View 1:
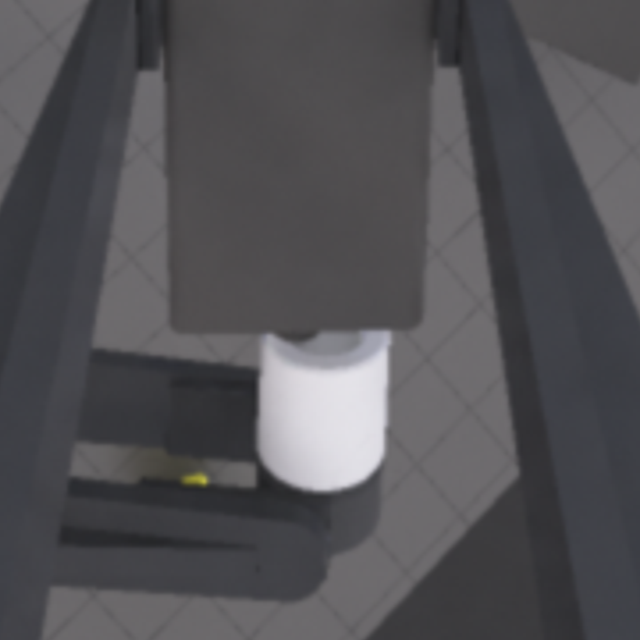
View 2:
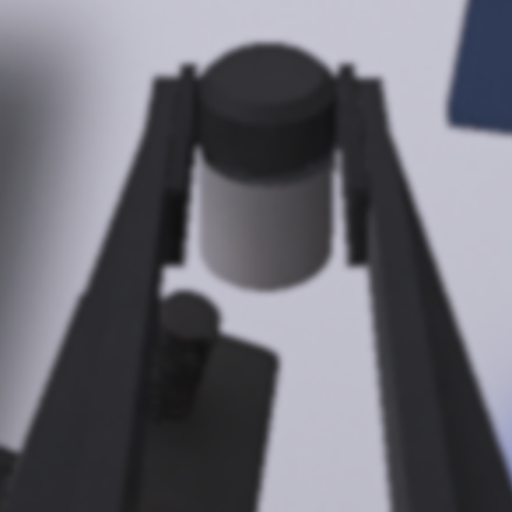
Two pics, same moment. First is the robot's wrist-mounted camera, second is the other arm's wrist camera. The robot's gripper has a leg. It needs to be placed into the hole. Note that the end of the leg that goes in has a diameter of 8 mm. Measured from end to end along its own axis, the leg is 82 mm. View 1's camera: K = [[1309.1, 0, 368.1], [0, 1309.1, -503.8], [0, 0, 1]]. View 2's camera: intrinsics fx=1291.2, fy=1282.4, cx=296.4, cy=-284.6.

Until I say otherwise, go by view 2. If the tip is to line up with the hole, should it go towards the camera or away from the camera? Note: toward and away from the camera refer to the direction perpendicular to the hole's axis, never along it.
away

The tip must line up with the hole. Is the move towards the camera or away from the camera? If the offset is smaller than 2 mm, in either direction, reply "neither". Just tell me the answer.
away

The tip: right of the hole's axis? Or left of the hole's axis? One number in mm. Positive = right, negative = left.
-8.8

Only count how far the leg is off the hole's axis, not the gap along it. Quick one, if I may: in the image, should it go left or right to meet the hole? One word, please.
right

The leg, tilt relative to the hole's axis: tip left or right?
right

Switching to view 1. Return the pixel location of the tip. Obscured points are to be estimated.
[297, 316]

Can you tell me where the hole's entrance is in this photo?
[325, 329]

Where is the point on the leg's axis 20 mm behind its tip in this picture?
[298, 181]

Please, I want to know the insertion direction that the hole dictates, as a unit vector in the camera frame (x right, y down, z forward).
[-0.04, 1.00, 0.00]

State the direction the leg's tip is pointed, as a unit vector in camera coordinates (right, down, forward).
[-0.02, 0.96, 0.28]

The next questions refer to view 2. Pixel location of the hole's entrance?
[266, 246]

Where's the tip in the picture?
[191, 311]

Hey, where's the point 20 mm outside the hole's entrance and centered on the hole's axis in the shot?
[265, 381]

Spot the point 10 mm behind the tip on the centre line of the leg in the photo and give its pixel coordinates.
[169, 377]

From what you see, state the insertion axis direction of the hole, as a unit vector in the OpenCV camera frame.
[0.01, -0.96, -0.29]

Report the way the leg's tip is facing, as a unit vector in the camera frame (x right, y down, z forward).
[0.30, -0.92, -0.27]

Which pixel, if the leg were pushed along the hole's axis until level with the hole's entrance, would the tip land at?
[191, 263]

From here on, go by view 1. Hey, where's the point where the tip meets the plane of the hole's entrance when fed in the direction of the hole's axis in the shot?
[294, 372]
